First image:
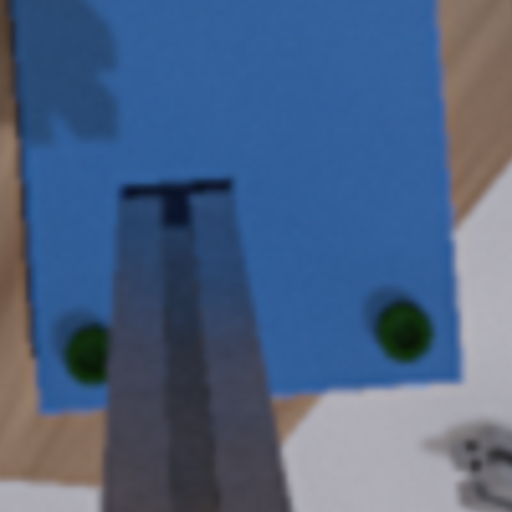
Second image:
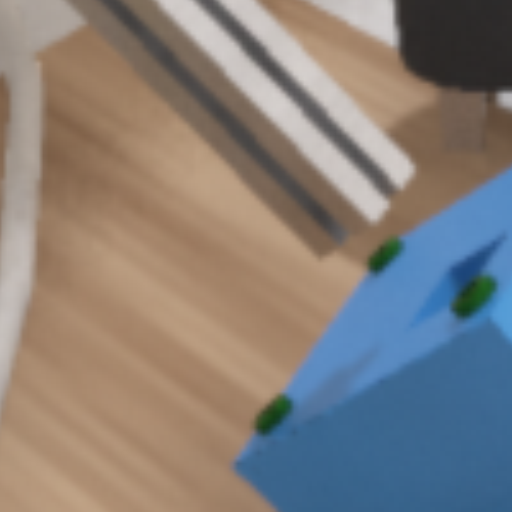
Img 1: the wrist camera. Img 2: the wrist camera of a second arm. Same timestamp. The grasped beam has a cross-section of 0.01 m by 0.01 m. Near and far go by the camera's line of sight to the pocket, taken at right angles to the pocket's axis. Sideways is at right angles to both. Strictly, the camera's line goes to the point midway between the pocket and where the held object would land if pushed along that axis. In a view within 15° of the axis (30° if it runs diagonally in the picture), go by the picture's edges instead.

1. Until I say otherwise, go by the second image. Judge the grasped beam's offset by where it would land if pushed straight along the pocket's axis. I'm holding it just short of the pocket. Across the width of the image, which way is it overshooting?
To the left.
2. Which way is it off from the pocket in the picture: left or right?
Left
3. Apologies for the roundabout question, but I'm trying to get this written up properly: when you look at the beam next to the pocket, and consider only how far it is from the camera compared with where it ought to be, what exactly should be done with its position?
Move it closer to the camera
